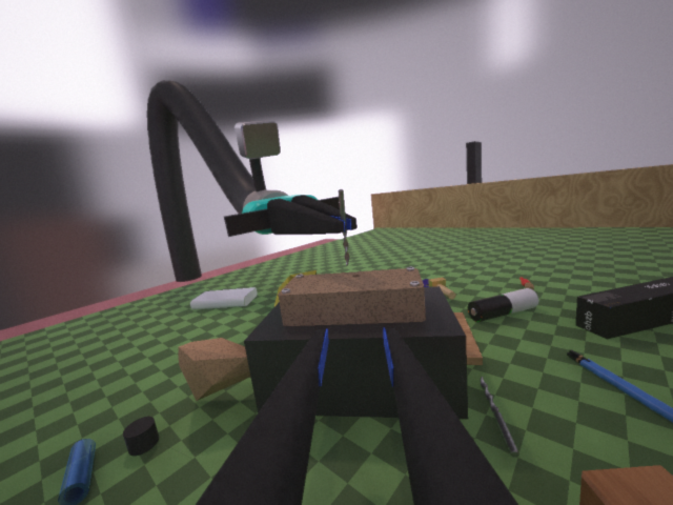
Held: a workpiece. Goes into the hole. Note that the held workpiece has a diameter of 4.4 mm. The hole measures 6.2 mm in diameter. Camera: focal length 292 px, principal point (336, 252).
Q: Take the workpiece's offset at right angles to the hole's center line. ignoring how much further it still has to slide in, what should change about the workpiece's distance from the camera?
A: make it closer
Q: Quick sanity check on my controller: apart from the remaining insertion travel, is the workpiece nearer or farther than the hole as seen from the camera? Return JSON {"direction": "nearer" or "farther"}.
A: {"direction": "farther"}
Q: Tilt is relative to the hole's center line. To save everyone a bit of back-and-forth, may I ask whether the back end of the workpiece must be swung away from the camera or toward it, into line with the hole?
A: Away
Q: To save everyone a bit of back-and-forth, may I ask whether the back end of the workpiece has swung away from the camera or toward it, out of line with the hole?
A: Toward
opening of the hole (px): (356, 275)
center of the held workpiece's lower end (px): (347, 264)
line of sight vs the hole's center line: 73°
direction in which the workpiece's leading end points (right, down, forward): [0.10, 0.89, 0.45]
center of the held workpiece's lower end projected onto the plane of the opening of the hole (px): (348, 272)
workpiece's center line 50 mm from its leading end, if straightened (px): (340, 201)
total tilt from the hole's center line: 15°
